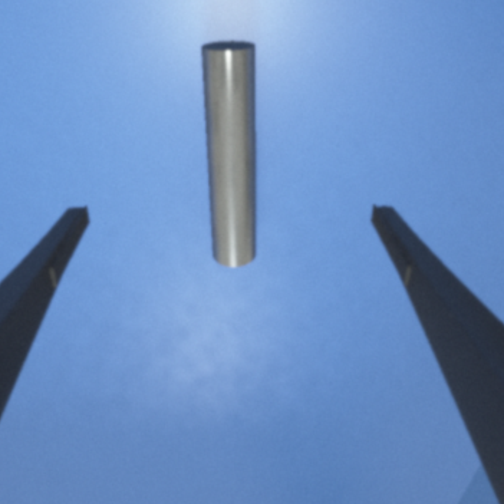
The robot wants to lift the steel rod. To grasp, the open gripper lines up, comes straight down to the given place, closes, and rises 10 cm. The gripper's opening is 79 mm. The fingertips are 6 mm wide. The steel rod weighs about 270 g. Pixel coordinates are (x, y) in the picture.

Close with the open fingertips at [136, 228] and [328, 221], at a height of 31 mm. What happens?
The fingers miss it, and close on air.
